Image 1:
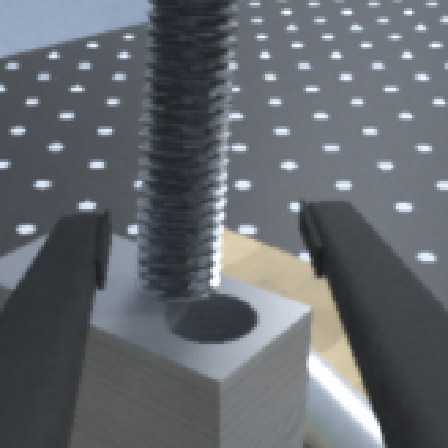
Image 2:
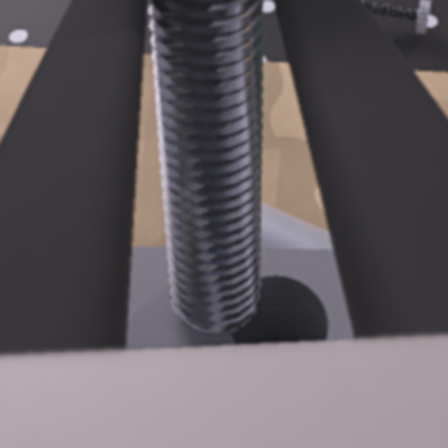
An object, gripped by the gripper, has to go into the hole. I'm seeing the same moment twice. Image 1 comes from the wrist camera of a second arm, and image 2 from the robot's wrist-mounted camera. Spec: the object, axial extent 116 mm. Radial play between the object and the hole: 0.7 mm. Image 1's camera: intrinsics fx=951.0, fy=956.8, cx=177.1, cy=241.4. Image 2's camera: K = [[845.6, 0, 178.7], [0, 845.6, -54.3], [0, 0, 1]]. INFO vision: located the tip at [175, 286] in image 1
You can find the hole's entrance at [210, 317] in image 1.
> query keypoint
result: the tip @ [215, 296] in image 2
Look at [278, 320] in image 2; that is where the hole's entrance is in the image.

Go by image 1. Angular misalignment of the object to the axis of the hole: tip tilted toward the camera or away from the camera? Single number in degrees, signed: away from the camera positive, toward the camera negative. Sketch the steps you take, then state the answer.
If it were straight, the object would be seen about 60° from end-on
It's seen about 65° from end-on
Its top leans 65 - 60 = 5° away from the camera, so its tip points toward the camera
Answer: -5

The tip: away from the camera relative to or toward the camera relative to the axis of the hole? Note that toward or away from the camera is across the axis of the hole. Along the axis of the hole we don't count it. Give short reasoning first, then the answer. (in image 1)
Image 1: tip at [175, 286], hole at [210, 317]
Image 2: tip at [215, 296], hole at [278, 320]
Let g be the gap along the axis, d the offset away from image 1's camera, and s the offset to the right in image 1
s ≈ -7.9 mm
In image 1 it looks 7.0 mm out along the axis: 0.85 g + 0.53 d + 0.01 s = 7.0
In image 2 it looks -13.8 mm across the axis (right is positive): -0.67 d + 0.75 s = -13.8
Solving: g = 1.0 mm, d = 11.8 mm
Answer: Away

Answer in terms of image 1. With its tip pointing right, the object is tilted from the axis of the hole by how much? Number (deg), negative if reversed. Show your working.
Tip at [175, 286]
50 mm back along its center line: [188, 74]
If it were straight, that would be at [174, 78]
The difference has a component of 14.1 px right
At about 4.72 px/mm, that's 14.1 / 4.72 = 3.0 mm
Its top leans asin(3.0 / 50) = 3° that way, so its tip points left
Answer: -3
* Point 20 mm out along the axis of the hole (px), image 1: [211, 236]
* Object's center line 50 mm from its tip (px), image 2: [210, 127]
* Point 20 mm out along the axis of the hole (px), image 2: [280, 267]
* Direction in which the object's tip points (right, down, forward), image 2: [0.04, 0.85, 0.52]
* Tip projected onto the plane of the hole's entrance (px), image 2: [215, 298]
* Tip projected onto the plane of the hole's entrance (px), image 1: [175, 290]

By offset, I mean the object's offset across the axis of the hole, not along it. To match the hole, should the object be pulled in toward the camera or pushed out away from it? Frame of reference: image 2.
Pulled in

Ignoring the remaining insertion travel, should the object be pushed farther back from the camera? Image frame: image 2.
No.
